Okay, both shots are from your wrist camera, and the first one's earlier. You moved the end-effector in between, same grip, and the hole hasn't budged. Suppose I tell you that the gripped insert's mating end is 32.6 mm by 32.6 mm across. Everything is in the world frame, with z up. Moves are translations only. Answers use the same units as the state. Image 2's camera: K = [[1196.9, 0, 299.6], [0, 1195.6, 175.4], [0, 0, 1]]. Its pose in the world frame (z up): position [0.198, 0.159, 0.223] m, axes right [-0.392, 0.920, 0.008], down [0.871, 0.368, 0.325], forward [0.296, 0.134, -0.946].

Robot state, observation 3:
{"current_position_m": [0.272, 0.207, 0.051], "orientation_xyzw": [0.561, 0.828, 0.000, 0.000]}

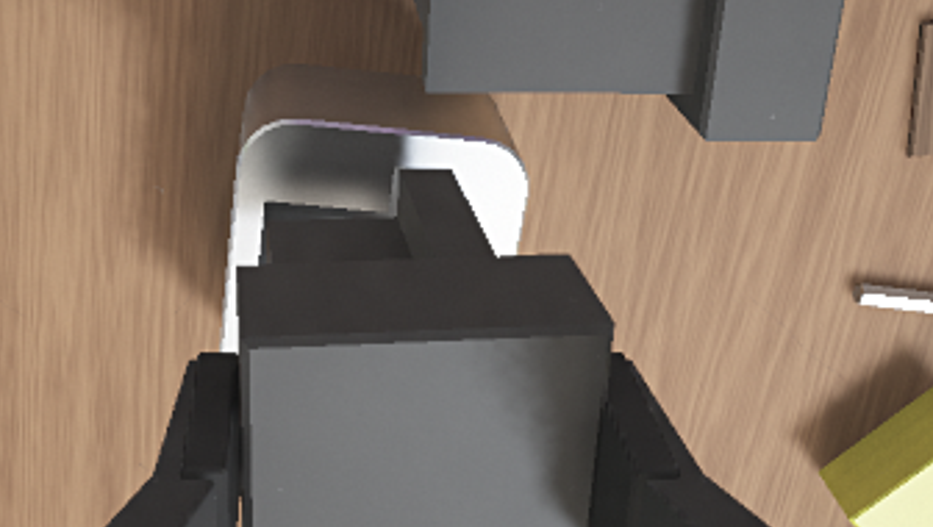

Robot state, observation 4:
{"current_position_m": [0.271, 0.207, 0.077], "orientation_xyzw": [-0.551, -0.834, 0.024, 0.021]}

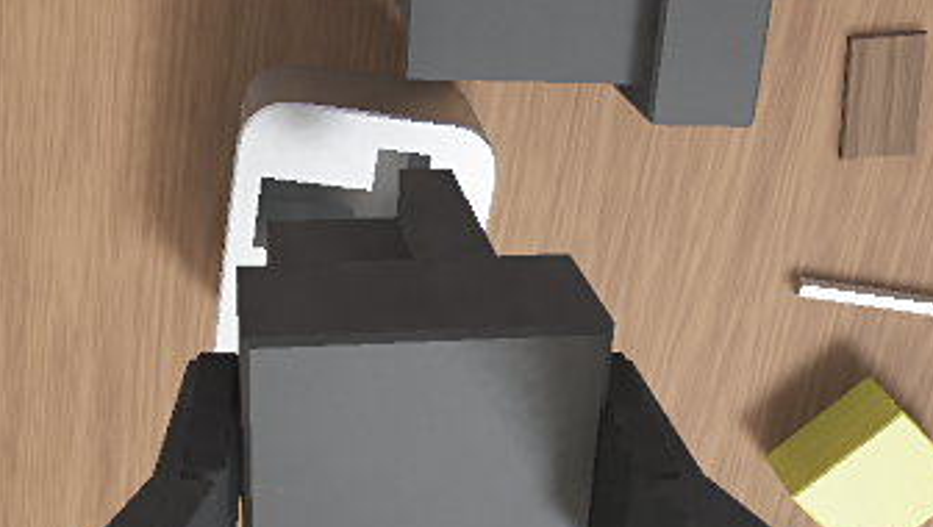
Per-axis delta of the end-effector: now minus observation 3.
[-0.001, 0.000, 0.026]
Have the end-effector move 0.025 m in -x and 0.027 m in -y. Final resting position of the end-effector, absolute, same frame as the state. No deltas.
[0.246, 0.180, 0.077]
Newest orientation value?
[-0.551, -0.834, 0.024, 0.021]
